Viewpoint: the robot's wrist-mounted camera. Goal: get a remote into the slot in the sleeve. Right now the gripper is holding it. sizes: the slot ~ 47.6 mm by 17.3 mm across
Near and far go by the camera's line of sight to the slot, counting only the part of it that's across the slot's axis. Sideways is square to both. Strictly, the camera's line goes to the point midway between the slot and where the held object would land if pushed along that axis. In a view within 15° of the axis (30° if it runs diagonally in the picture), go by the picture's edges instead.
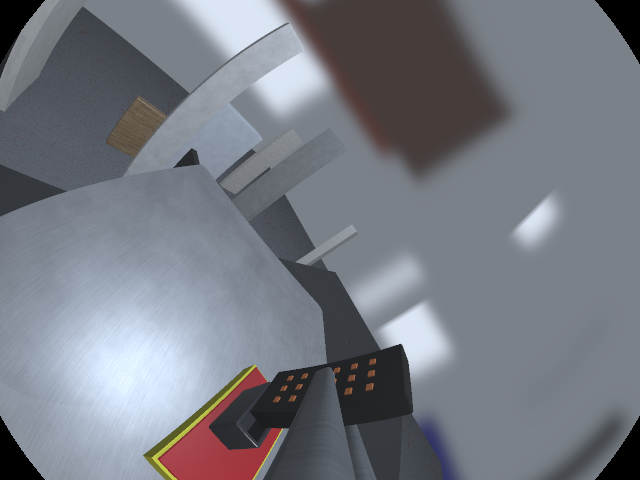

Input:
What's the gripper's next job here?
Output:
Tilt the remote's back end 12° toward the top of the picture, pivoting on its tip. Roll it 5° clockwise, as seen from its back end. Shift the remote 9.1 mm toward the bottom of the picture and 5.6 mm toward the viewer. Then guide it straight in.
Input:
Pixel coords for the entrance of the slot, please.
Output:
(264, 412)
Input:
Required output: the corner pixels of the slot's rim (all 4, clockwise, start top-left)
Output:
(270, 386), (283, 402), (258, 442), (241, 423)
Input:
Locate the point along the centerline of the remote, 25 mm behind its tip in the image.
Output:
(299, 396)
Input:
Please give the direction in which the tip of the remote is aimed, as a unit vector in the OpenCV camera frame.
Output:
[-0.88, 0.39, 0.29]
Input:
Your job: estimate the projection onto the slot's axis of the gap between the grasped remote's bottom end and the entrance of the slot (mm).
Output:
4.7
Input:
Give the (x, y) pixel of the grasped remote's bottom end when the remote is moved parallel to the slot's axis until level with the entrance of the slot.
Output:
(265, 399)
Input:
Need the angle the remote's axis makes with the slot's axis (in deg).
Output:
12
